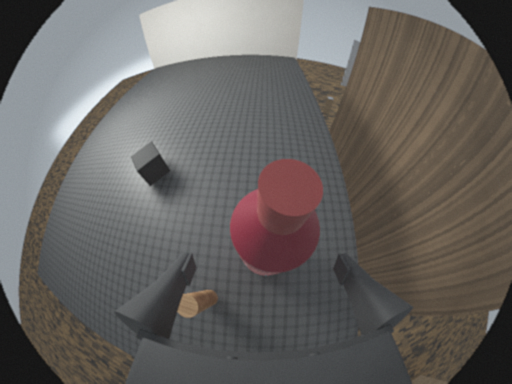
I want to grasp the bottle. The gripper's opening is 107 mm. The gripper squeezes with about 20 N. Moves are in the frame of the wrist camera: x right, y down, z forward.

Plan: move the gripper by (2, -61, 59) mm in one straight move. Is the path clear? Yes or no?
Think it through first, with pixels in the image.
Path of the gripper's tip: (266, 265) to (265, 183)
Height above the table: 122 mm to 99 mm
After 58 mm, the body of the gripper hits the bottle at (279, 244).
Answer: No
